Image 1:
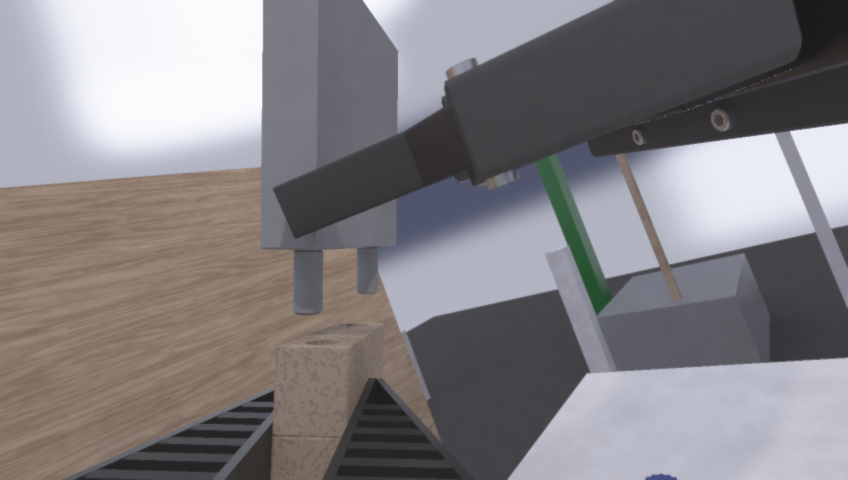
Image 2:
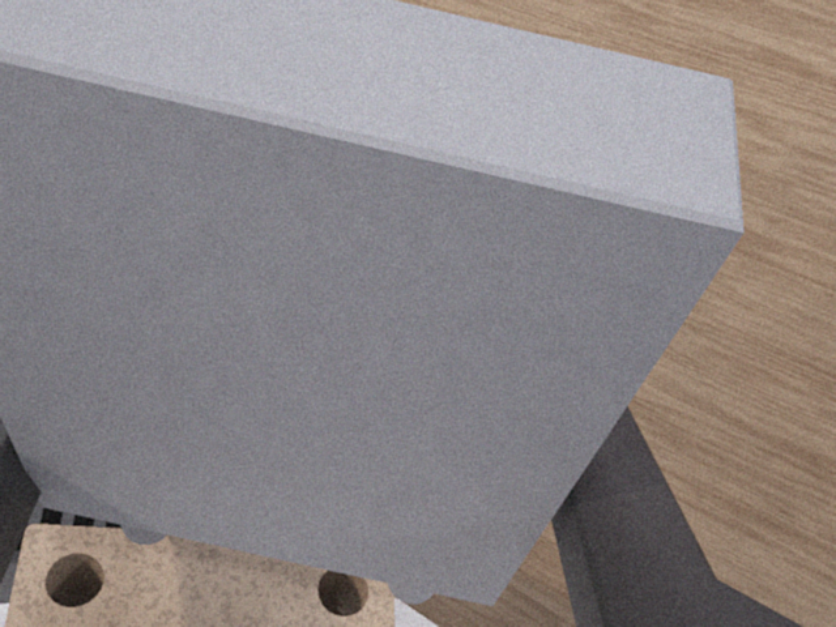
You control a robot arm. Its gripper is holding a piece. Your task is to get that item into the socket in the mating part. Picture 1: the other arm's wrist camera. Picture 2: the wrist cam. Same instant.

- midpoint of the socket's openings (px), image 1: (342, 332)
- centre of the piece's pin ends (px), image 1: (342, 301)
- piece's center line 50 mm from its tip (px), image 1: (344, 108)
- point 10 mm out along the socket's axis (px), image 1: (344, 290)
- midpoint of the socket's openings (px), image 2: (213, 585)
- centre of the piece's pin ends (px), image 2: (280, 551)
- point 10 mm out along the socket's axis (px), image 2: (220, 556)
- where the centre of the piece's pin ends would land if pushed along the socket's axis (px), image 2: (272, 571)
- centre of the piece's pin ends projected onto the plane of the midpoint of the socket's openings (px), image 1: (341, 328)

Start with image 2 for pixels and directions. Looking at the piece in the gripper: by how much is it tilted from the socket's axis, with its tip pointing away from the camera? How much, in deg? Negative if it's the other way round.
2

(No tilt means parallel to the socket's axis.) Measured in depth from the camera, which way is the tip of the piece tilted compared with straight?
Away from the camera

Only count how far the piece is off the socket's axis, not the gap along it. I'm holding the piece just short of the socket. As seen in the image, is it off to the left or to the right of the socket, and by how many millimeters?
To the right, 7 mm

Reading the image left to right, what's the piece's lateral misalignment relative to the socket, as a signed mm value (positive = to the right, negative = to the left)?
+7 mm

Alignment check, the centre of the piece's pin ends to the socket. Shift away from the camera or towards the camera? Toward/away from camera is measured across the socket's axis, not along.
towards

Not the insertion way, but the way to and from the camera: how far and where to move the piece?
4 mm closer to the camera

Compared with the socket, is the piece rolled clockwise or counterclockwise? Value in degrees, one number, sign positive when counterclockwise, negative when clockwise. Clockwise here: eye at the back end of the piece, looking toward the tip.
-12

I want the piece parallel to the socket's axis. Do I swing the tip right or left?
left

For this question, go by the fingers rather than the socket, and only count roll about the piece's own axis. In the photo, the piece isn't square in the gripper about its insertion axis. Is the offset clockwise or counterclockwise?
Clockwise

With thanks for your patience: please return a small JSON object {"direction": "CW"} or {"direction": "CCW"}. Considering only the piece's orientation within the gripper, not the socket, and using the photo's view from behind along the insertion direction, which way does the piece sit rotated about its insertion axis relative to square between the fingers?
{"direction": "CW"}

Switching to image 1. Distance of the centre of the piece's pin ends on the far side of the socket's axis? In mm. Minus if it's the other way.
8

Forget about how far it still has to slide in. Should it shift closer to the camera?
Yes
